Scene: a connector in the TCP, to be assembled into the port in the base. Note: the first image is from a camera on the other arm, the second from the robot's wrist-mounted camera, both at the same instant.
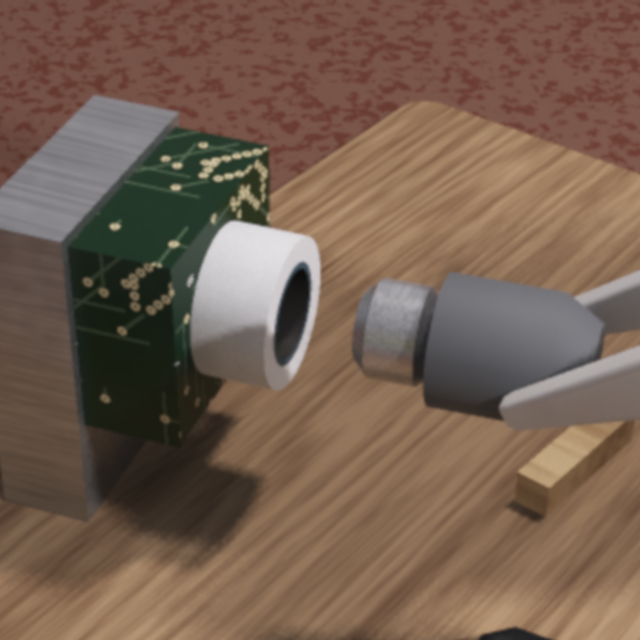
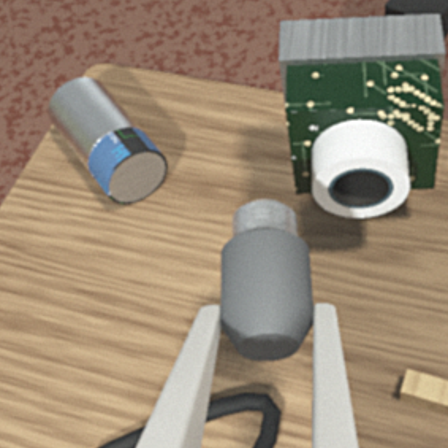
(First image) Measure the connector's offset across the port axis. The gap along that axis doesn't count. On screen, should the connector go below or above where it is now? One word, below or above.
below
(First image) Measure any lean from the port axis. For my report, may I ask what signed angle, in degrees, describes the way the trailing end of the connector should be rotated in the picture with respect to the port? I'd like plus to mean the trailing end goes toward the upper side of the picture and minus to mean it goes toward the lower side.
-2°
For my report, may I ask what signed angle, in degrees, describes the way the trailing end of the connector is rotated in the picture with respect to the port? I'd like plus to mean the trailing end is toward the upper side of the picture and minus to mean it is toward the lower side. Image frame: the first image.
+2°
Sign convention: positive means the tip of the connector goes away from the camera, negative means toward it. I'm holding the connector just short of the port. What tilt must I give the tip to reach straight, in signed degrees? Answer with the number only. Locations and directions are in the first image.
3
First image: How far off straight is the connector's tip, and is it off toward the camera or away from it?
3°, toward the camera
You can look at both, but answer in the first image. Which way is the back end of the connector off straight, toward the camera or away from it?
Away from the camera, by 3°.
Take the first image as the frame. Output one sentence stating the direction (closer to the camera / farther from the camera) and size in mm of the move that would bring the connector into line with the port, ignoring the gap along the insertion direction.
Move it 34.7 mm farther from the camera.
